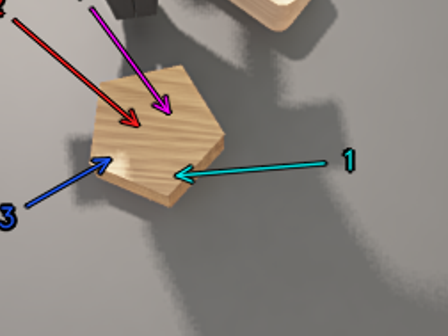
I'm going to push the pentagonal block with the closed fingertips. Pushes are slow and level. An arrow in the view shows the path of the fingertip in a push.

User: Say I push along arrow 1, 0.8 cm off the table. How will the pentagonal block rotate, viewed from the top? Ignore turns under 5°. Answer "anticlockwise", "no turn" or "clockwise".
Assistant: clockwise
